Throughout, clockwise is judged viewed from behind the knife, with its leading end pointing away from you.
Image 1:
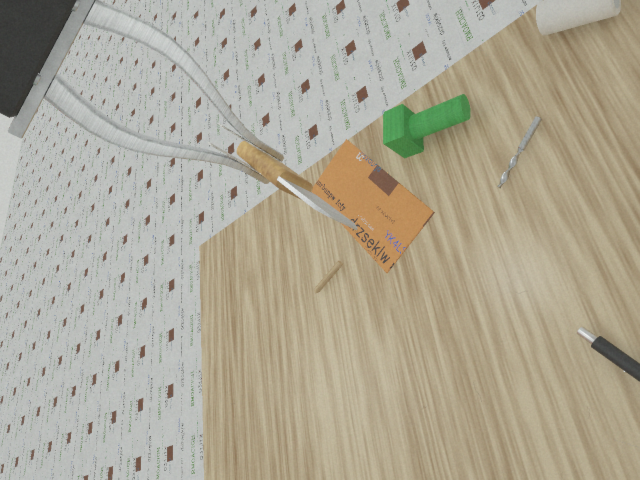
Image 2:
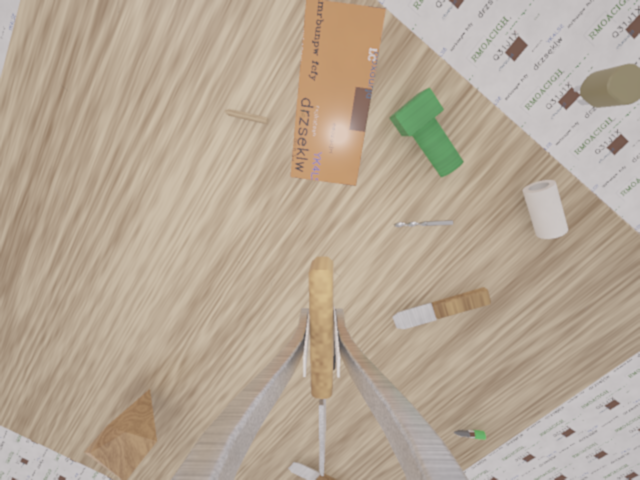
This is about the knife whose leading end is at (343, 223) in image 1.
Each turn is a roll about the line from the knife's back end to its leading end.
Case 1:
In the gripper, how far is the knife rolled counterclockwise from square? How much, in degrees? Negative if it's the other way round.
-3

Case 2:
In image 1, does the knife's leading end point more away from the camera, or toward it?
toward
